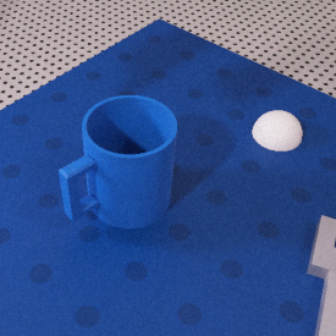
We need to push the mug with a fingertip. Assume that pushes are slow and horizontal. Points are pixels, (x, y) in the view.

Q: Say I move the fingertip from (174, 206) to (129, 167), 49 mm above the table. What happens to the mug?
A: It slides along with almost no turn.
